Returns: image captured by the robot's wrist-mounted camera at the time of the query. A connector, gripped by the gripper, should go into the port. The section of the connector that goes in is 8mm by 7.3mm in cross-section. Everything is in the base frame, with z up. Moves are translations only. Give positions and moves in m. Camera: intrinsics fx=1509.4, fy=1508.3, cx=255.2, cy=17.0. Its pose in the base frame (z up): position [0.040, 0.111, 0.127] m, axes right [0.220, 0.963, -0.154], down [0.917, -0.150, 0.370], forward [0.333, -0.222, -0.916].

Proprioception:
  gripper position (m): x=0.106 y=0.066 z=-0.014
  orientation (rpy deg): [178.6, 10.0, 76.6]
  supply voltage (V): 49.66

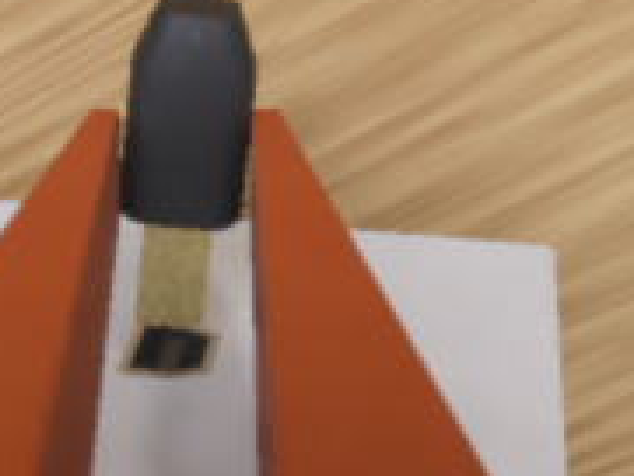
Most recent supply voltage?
49.66 V
